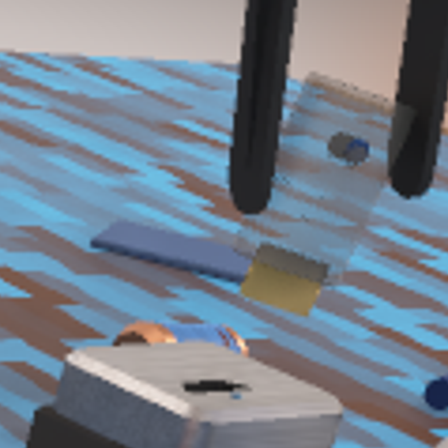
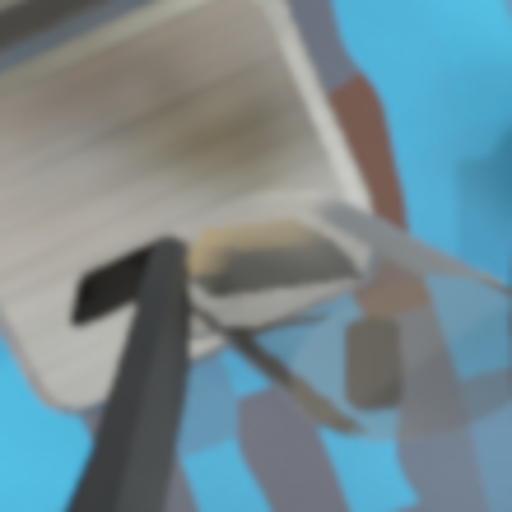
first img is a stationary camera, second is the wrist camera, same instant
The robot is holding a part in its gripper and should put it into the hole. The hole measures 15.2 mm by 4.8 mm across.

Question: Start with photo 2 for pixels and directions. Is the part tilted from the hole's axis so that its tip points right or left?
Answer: Left

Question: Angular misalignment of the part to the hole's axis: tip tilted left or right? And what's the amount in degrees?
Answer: Left, 12°

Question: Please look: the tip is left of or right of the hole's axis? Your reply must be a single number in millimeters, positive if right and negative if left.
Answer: 11

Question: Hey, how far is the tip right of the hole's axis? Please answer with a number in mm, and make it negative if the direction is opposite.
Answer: 11
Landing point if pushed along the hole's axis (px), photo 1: (246, 377)
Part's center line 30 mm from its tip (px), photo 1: (344, 133)
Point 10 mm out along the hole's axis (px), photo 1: (228, 329)
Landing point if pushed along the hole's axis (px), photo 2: (232, 201)

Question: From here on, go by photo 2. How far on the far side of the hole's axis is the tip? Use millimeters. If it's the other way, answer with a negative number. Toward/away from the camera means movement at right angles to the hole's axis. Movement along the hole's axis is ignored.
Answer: -4

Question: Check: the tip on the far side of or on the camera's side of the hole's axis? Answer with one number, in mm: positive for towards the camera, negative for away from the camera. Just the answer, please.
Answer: 4
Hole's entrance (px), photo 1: (211, 386)
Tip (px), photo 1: (268, 304)

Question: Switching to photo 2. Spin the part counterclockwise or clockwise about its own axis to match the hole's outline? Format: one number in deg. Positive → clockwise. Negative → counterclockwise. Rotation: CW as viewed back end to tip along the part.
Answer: -23

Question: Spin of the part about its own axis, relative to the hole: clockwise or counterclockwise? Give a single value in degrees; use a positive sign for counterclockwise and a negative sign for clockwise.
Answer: -23
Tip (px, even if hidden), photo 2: (250, 243)
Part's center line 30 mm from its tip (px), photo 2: (382, 332)
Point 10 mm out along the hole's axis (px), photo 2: (143, 311)
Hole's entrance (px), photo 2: (135, 276)

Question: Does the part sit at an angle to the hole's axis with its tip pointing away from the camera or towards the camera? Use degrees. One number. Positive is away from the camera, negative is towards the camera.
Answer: 1
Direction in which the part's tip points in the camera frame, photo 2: [-0.40, -0.27, 0.88]

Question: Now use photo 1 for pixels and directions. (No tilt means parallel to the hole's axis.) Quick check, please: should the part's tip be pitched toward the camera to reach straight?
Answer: No

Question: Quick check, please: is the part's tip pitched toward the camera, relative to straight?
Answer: Yes

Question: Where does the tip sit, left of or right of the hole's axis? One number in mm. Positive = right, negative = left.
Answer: 5
